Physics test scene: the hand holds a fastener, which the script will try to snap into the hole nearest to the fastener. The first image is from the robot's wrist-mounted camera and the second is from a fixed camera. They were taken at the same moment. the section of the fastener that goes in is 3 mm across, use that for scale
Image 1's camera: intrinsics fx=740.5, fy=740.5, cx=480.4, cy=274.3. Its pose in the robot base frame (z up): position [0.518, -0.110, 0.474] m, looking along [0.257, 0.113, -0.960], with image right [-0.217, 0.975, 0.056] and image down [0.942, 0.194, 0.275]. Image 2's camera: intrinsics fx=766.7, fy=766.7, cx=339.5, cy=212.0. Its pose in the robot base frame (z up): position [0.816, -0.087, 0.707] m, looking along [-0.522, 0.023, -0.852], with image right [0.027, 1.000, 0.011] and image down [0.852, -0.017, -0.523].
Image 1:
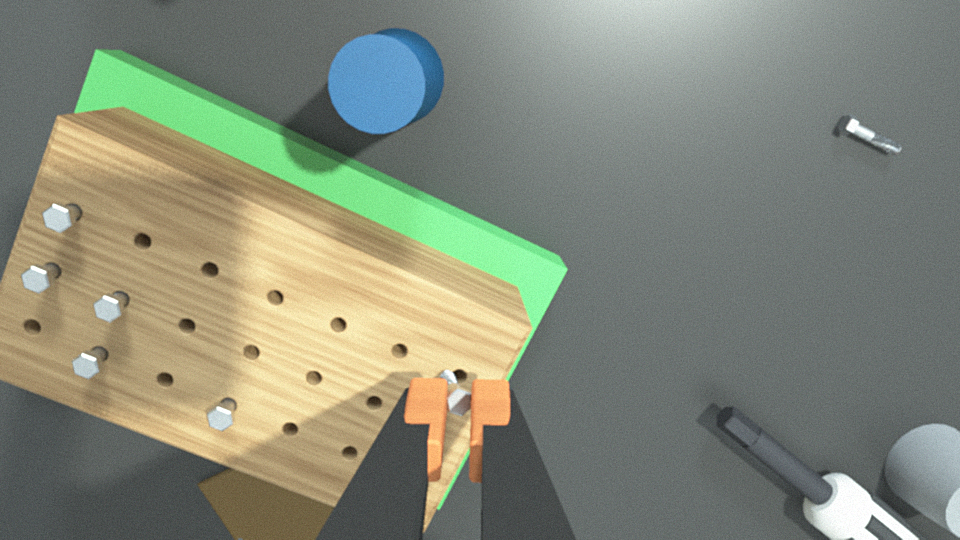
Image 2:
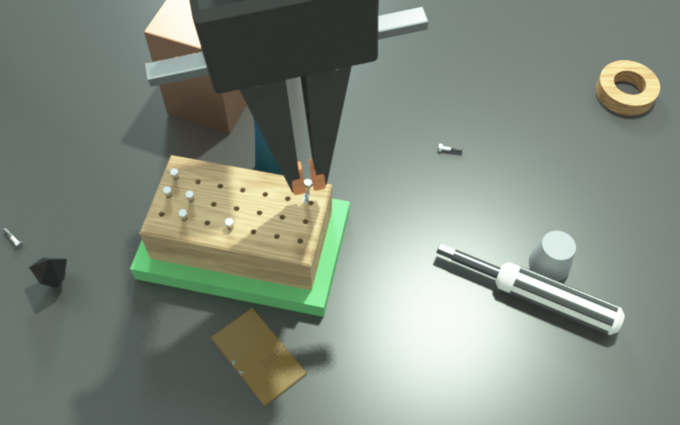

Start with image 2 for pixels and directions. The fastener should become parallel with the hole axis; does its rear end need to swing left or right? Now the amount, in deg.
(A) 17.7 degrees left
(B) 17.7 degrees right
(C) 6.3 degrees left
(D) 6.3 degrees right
C

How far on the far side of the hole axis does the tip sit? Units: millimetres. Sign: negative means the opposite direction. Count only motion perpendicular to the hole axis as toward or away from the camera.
0.2

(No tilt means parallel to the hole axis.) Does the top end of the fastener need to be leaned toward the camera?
Yes
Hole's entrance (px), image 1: [459, 377]
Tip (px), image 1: [447, 377]
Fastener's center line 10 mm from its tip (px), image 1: [454, 392]
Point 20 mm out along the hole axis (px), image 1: [462, 421]
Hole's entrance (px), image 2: [310, 202]
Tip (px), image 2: [306, 201]
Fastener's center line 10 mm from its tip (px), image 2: [307, 189]
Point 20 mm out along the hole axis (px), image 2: [309, 183]
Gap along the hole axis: 1.6 mm
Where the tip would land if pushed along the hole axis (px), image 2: [306, 202]
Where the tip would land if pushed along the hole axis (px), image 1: [447, 374]

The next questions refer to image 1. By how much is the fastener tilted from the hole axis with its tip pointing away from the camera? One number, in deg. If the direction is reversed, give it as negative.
6.4

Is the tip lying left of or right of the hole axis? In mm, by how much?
Left, 2.5 mm
